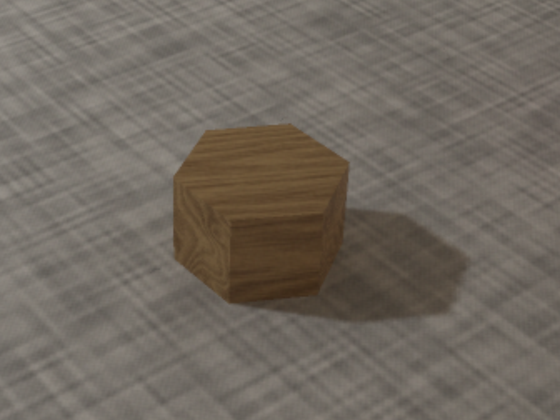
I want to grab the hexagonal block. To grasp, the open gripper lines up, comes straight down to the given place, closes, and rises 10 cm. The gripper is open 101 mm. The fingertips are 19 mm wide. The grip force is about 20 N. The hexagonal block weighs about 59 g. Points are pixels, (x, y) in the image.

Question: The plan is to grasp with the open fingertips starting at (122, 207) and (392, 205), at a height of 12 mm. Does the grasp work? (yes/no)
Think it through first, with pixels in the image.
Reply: Way in: clear.
The fingers overlap it by 25 mm from their tips.
Width at the pads: 60 mm
Once gripped, the pads press on it about 10° from head-on.
Weight: about 59 g
Center of mass: (260, 211), 11 mm horizontally from the middle of where it's gripped
The pads can hold that.
Answer: yes
